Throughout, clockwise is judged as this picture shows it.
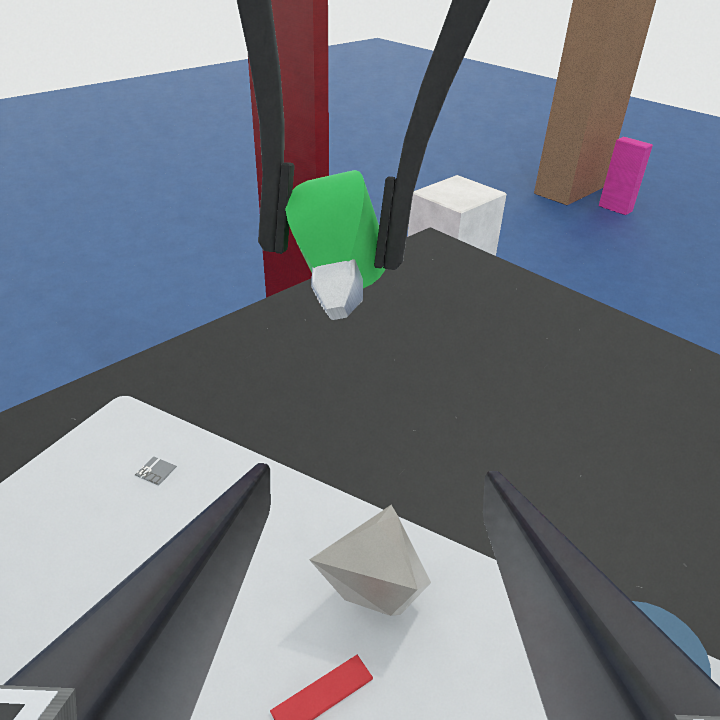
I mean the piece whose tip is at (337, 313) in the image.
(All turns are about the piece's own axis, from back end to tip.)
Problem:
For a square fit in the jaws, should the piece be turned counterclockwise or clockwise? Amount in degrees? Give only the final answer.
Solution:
17° clockwise
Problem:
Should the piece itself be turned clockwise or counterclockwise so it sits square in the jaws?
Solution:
clockwise
